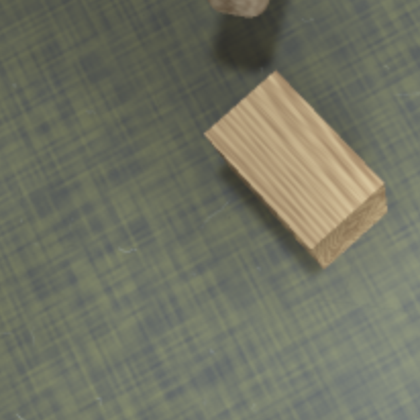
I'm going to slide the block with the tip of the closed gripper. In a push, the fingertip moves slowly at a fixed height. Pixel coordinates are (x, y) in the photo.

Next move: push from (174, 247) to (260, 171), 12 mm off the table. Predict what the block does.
It slides, and turns clockwise by about 10° (seen from above).
